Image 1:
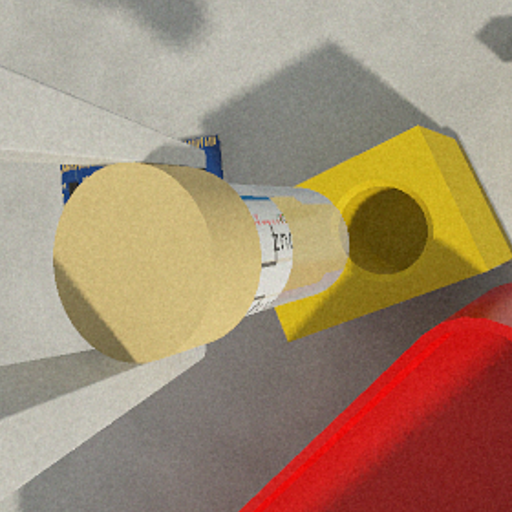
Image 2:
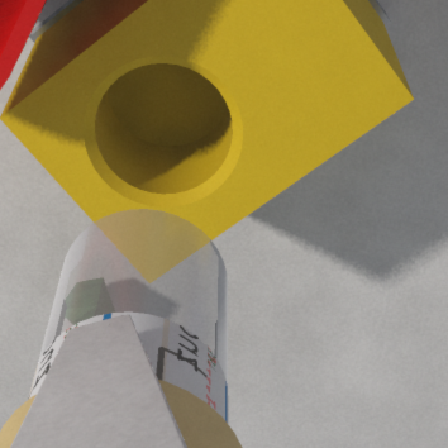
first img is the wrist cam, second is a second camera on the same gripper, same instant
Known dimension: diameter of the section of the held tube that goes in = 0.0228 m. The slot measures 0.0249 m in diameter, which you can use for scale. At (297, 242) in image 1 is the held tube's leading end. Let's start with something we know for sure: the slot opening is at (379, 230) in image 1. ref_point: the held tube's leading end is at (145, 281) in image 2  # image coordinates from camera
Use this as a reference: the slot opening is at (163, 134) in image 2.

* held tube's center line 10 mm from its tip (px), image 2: (140, 317)
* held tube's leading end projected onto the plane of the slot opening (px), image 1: (378, 231)
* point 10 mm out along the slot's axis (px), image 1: (368, 231)
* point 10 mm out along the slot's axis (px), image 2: (160, 155)
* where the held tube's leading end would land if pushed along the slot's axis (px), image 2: (163, 132)

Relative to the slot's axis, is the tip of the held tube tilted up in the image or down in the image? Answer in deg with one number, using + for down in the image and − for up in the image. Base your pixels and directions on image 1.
0
